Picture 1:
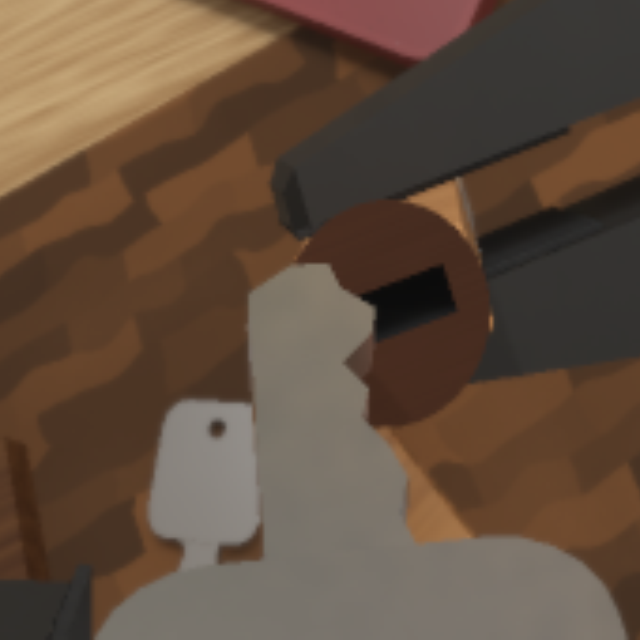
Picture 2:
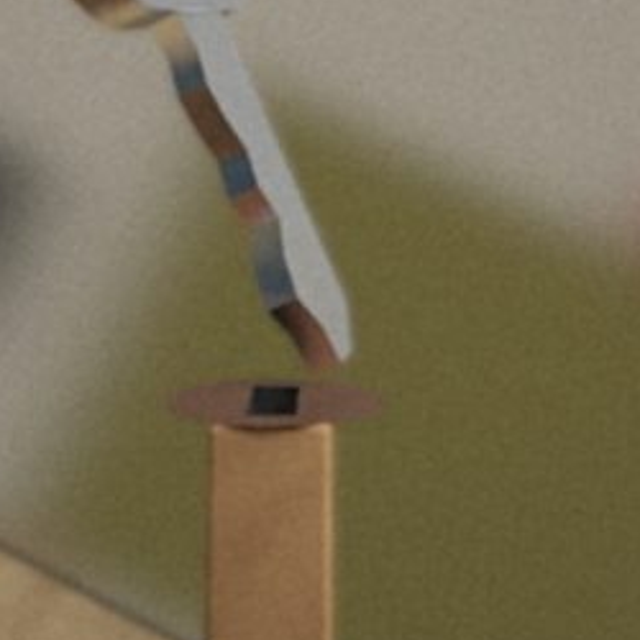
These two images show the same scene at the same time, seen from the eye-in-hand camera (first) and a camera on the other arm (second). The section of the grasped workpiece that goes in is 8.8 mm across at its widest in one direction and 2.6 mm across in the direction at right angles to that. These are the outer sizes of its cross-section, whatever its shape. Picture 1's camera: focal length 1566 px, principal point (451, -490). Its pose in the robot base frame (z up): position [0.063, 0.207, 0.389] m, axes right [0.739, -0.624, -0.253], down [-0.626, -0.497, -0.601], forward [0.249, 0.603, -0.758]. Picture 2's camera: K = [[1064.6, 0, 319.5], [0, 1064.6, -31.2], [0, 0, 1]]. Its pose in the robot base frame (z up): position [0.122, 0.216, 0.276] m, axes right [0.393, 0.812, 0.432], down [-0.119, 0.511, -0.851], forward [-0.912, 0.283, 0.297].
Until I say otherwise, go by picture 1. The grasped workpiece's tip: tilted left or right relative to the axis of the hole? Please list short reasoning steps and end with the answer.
Tip at (308, 281)
20 mm back along its center line: (334, 482)
If it were straight, that would be at (284, 346)
The difference has a component of 51.2 px right
At about 17.07 px/mm, that's 51.2 / 17.07 = 3.0 mm
Its back end leans asin(3.0 / 20) = 9° that way, so its tip points left
Answer: Left

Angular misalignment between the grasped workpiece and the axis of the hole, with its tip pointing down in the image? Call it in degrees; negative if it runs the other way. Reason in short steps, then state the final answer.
Tip at (308, 281)
20 mm back along its center line: (334, 482)
If it were straight, that would be at (284, 346)
The difference has a component of 144.2 px down in the image
At about 19.13 px/mm, that's 144.2 / 19.13 = 7.5 mm
Its back end leans asin(7.5 / 20) = 22° that way, so its tip points up in the image
Answer: -22

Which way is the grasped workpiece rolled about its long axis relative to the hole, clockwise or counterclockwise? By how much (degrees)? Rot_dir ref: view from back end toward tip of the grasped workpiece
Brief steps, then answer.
Across its tip, its midline runs from (290, 282) to (327, 279)
Matched to the hole, that would run from (290, 288) to (326, 274)
So it's rolled about 18° clockwise
Answer: 18° clockwise

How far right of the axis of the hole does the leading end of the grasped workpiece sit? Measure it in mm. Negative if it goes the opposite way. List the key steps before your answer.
Tip at (308, 281), hole at (387, 311)
Gap along the axis ≈ 1.7 mm
Pushed straight in, it lands at (310, 276)
Its miss has a component of 77.3 px left
Scale that way ≈ 13.92 px/mm
Offset = 77.3 / 13.92 = 5.6 mm
Answer: -5.6

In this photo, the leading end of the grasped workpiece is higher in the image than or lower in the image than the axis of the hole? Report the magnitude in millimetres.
2.3 mm higher

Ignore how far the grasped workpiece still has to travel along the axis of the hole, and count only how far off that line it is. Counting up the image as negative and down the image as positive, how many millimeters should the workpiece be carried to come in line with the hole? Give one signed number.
+2.3 mm
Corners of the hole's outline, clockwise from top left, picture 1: (316, 311), (442, 263), (457, 311), (330, 360)
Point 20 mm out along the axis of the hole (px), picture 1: (379, 382)
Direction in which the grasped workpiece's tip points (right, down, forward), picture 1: [-0.17, -0.11, 0.98]
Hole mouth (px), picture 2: (273, 400)
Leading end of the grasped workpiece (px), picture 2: (331, 363)
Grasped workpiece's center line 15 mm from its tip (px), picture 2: (249, 170)
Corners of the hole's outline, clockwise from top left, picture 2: (253, 386), (299, 386), (296, 416), (244, 416)
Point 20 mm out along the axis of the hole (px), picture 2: (276, 105)
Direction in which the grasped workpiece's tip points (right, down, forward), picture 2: [0.41, 0.90, -0.15]
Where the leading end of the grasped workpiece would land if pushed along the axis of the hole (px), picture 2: (331, 387)

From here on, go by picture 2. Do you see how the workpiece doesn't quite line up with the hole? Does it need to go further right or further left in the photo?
It needs to go further left.

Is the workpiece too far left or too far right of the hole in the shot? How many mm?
Right, 4.0 mm
